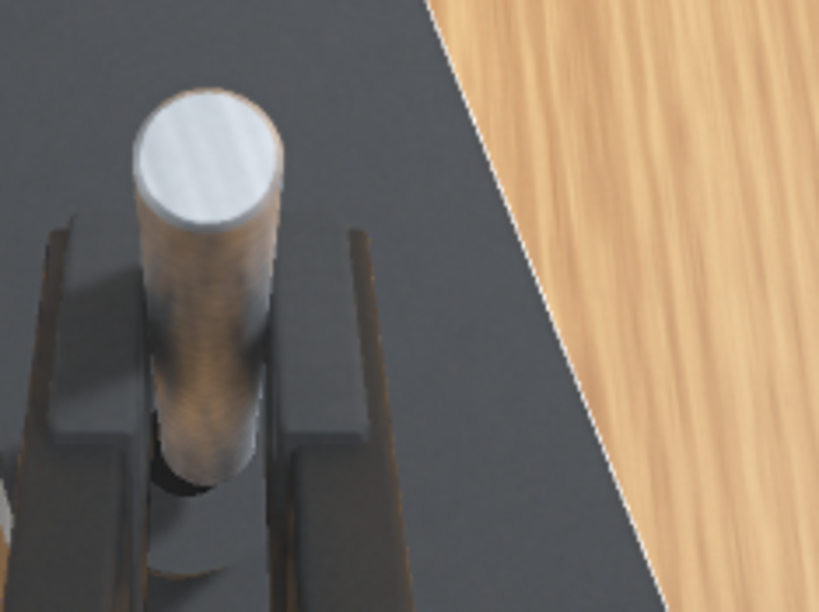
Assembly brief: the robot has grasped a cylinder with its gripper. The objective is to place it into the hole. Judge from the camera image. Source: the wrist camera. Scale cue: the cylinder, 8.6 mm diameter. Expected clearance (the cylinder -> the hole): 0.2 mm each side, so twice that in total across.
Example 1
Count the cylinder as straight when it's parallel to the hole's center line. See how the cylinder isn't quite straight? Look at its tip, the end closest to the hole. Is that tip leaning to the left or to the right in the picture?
Right

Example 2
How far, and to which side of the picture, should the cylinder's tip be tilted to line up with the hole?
3° to the left

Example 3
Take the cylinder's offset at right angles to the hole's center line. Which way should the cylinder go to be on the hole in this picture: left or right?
left

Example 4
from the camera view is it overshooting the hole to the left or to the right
to the right

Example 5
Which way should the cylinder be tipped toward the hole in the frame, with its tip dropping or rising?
rising
